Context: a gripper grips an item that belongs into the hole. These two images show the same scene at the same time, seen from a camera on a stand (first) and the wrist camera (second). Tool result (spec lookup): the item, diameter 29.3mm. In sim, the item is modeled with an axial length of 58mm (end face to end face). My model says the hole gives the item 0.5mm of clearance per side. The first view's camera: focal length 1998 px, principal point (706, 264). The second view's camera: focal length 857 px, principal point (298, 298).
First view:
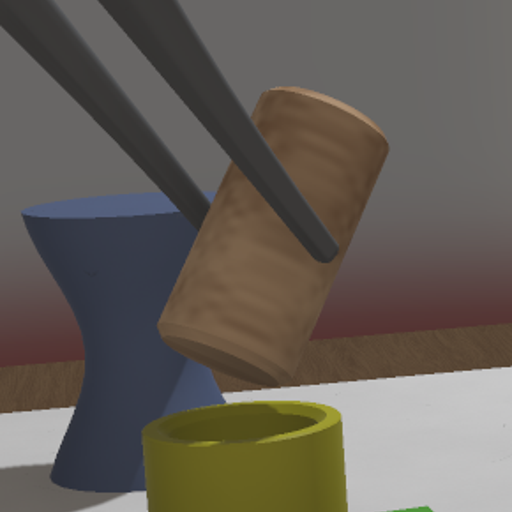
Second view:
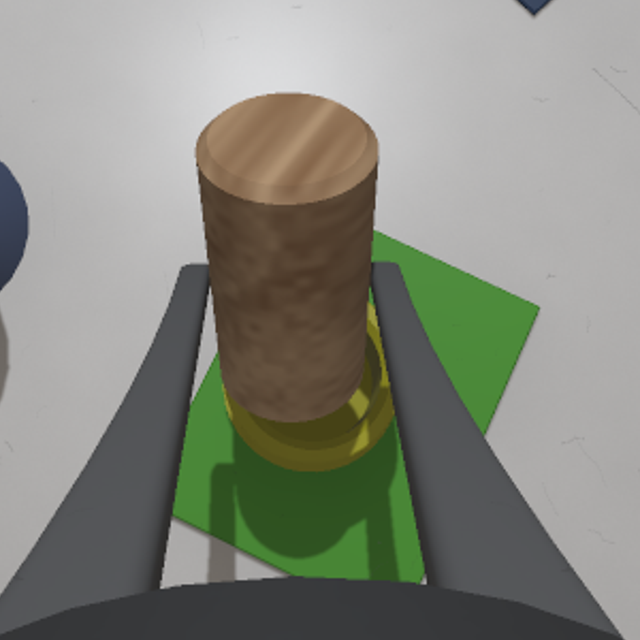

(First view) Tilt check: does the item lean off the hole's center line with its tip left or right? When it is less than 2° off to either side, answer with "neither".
left
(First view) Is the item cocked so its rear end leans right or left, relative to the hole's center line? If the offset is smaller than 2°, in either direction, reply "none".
right
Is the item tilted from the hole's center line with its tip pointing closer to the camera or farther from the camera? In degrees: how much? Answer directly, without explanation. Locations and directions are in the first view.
closer, 21.4°
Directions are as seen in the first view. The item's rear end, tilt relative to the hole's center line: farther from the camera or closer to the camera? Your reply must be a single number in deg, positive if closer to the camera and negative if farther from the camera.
-21.4
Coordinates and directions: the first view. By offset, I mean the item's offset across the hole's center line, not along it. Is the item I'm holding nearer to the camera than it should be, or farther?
It's farther than it should be.
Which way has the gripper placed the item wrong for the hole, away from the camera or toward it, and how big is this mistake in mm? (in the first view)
Away from the camera, 3.4 mm.
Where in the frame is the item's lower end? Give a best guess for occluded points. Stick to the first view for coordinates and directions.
(220, 361)
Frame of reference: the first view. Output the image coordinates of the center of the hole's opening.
(242, 421)
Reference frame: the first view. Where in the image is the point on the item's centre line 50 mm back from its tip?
(315, 146)
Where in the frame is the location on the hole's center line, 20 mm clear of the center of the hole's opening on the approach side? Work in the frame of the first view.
(235, 325)
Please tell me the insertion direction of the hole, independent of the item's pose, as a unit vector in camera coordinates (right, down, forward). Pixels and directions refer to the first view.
[0.04, 0.99, 0.15]
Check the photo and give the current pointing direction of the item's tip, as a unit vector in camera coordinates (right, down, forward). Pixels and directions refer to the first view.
[-0.33, 0.90, -0.29]
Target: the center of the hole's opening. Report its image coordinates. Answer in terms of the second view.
(313, 371)
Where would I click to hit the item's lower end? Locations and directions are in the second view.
(292, 370)
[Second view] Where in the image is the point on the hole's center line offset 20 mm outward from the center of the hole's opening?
(316, 361)
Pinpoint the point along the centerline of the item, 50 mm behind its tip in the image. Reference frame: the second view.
(287, 174)
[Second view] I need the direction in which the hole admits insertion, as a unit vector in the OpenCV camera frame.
[-0.01, 0.19, 0.98]
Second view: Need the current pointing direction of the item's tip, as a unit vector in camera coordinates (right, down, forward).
[0.01, 0.70, 0.71]
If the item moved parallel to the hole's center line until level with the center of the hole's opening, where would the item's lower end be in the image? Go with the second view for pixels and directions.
(292, 375)
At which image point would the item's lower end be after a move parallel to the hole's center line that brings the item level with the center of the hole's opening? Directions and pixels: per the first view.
(224, 419)
